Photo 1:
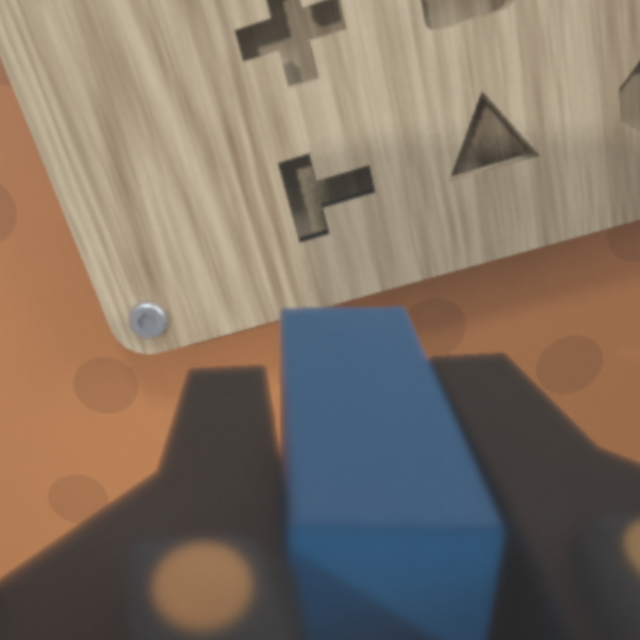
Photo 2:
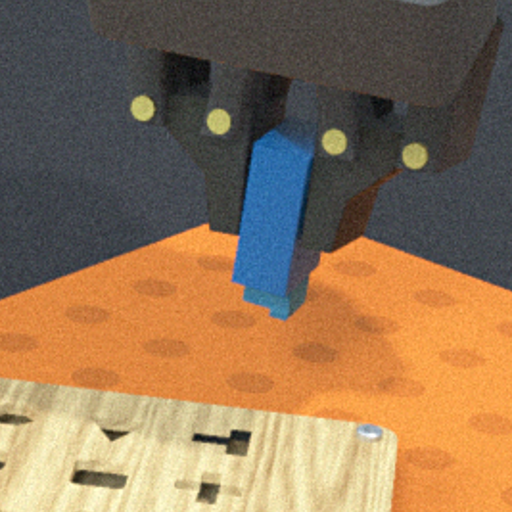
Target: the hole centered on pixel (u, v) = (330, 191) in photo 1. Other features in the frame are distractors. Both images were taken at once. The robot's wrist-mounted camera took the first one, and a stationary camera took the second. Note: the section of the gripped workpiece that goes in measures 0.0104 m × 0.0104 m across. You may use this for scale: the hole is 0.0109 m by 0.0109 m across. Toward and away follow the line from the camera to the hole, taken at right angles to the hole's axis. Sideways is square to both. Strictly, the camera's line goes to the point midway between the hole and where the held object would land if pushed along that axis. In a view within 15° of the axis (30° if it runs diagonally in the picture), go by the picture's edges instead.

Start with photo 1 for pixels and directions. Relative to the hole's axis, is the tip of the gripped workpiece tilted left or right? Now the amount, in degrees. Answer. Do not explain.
Right, 3.7°

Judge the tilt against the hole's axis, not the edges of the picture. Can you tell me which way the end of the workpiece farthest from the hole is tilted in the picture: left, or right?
Left

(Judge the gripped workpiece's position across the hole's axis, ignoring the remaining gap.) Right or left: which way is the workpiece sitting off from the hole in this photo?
left

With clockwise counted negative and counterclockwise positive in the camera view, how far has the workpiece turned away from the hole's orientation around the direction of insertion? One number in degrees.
-14.9°

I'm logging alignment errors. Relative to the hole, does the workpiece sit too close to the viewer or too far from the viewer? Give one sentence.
It sits too far from the viewer.
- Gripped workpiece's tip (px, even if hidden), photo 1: [332, 369]
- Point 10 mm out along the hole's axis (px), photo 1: [343, 212]
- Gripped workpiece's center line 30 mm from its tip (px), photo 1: [373, 602]
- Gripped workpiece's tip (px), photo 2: [270, 305]
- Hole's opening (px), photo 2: [221, 440]
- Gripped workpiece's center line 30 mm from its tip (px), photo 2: [295, 158]
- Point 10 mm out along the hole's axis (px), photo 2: [225, 393]
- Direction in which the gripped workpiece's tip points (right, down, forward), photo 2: [-0.16, 0.90, 0.41]
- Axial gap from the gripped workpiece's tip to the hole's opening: 0.024 m
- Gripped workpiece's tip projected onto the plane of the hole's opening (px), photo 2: [258, 419]
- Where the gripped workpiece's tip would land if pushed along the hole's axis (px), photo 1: [305, 285]
